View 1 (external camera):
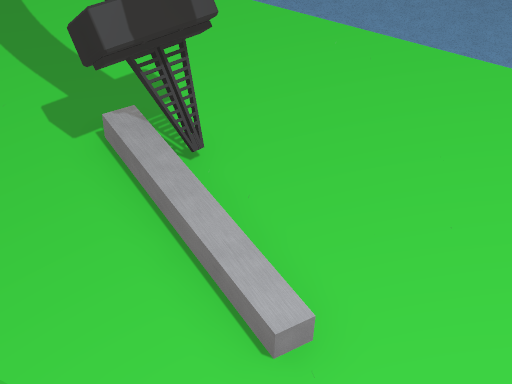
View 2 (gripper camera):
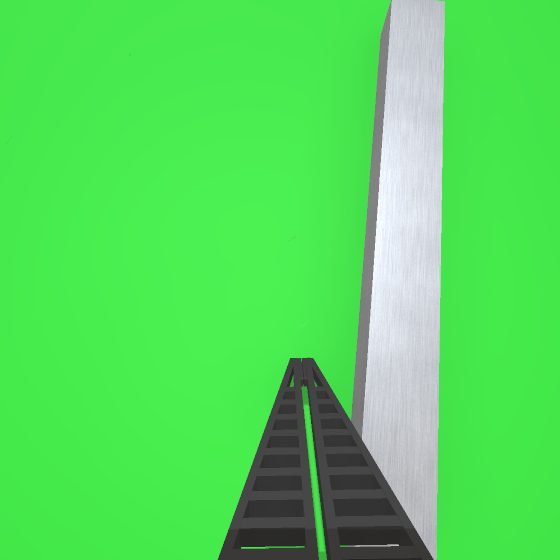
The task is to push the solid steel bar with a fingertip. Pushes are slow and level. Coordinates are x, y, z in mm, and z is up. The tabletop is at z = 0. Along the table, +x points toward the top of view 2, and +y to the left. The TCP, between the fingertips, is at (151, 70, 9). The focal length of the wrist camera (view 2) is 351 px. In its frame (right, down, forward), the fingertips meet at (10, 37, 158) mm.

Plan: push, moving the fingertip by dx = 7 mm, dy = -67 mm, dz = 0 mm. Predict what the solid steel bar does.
It slides, and turns counterclockwise by about 20° (seen from above).
